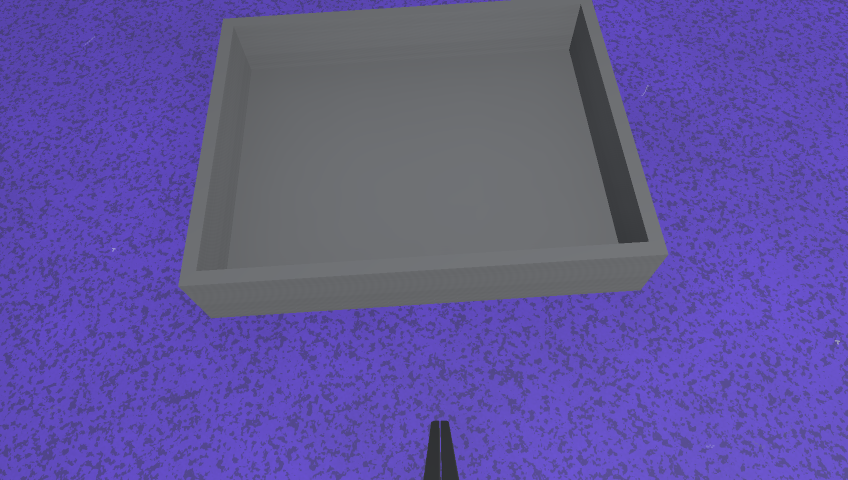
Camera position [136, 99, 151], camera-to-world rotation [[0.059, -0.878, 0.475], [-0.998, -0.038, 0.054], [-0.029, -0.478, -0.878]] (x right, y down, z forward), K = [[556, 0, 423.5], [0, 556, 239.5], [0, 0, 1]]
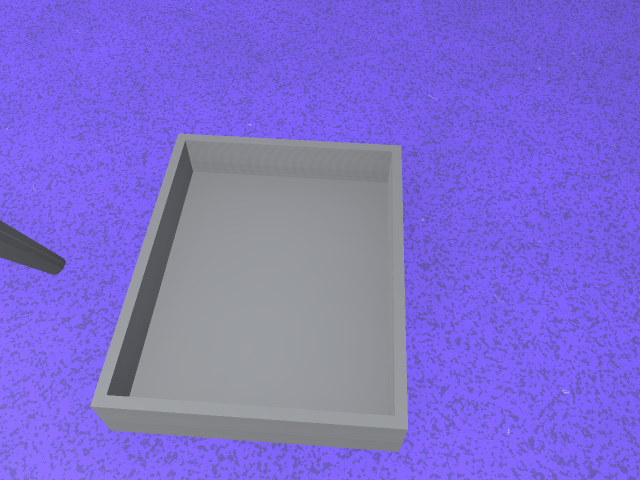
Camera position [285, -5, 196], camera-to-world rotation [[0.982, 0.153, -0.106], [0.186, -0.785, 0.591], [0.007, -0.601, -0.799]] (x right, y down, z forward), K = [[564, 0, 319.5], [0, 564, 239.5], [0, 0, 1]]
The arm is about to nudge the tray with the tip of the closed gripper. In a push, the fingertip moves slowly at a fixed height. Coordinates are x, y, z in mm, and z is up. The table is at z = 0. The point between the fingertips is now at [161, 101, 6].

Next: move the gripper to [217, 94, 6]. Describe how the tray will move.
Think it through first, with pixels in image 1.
The push goes from [440, 431] to [472, 235].
In image 1, it goes mostly up.
The center of mass is at [416, 152].
The push's line passes right of the center of mass.
Pushing up, right of the center of mass, turns it counterclockwise.
Answer: It slides, and turns counterclockwise by about 10° (seen from above).
